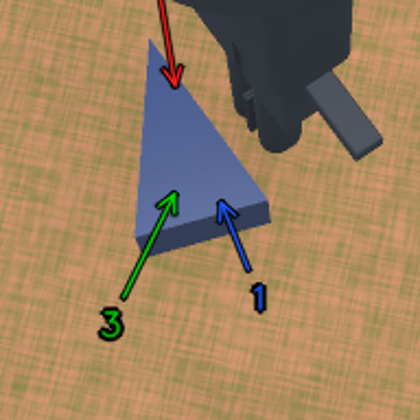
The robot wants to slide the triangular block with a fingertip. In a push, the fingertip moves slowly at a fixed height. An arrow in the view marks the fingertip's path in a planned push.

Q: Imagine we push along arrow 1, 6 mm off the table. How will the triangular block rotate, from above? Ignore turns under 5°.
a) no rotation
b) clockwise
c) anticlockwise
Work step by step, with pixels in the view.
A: The push goes from [248, 270] to [221, 202].
In the view, it goes mostly up.
The center of mass is at [187, 170]. Projected to the push's height, it's at [189, 176].
The push's line passes right of the center of mass.
Pushing up, right of the center of mass, turns it counterclockwise.
Answer: c
